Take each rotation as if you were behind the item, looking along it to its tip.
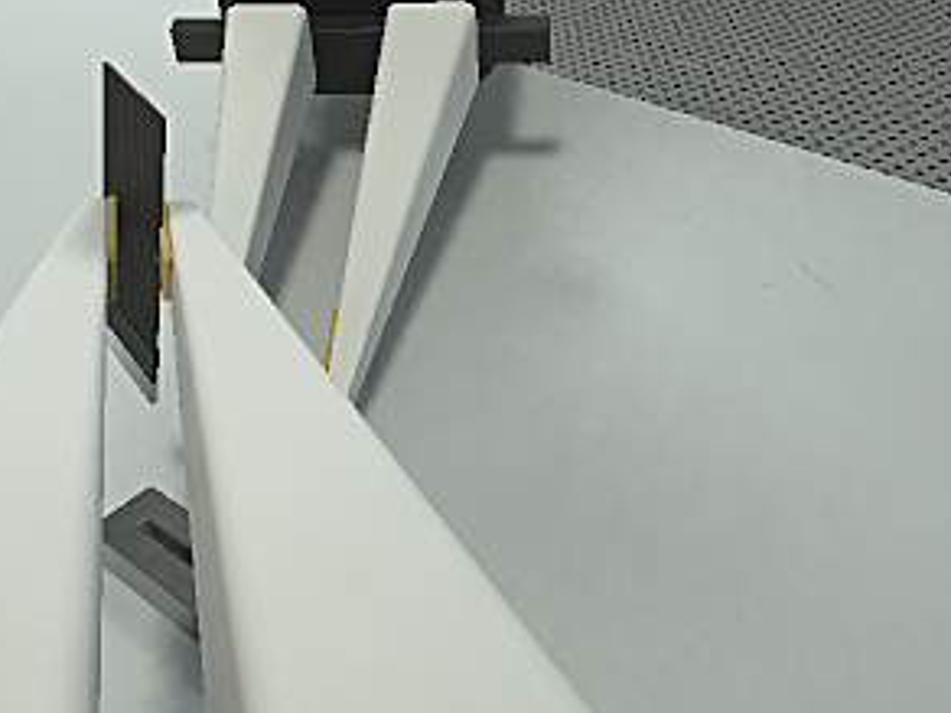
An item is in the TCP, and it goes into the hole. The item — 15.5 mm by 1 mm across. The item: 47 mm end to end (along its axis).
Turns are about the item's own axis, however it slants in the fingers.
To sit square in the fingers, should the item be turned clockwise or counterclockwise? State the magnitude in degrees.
Clockwise, 28 degrees
